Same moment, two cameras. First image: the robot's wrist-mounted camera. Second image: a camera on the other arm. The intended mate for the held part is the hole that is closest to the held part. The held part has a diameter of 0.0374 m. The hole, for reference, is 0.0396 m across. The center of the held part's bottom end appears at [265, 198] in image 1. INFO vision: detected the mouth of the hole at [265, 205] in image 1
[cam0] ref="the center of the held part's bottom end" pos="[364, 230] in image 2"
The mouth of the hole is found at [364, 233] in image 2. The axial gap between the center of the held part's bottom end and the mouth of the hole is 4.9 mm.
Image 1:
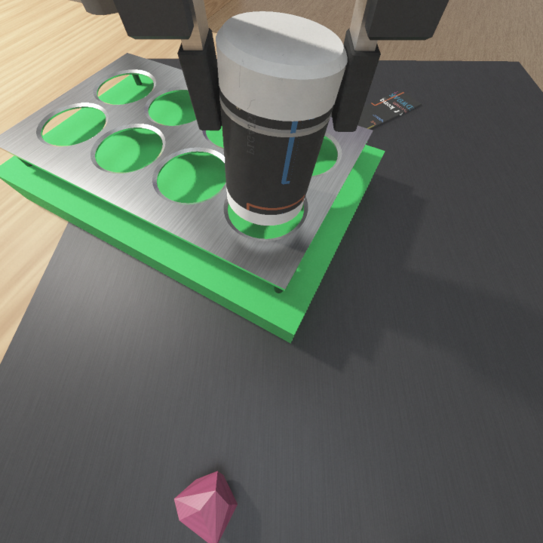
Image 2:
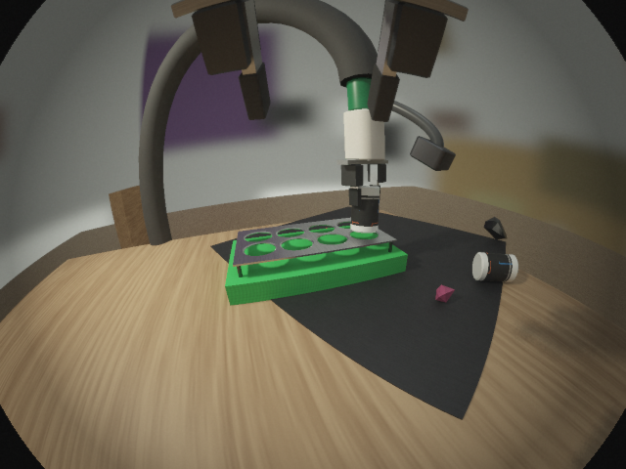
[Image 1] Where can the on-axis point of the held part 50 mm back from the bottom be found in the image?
[279, 81]

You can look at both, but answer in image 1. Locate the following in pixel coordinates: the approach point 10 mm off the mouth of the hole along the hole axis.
[265, 191]

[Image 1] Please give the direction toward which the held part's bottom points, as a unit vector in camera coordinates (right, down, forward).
[-0.11, 0.47, 0.88]

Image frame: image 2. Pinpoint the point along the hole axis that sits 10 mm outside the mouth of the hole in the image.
[364, 226]

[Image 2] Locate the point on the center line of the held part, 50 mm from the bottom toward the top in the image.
[365, 193]

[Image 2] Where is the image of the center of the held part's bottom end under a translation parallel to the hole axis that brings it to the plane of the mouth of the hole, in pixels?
[363, 233]

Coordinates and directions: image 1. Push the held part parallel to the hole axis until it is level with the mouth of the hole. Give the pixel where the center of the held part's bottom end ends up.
[265, 205]

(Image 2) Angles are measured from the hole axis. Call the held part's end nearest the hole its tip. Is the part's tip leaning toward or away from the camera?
It's leaning toward the camera.

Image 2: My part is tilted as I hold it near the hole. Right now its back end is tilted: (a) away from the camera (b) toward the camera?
a
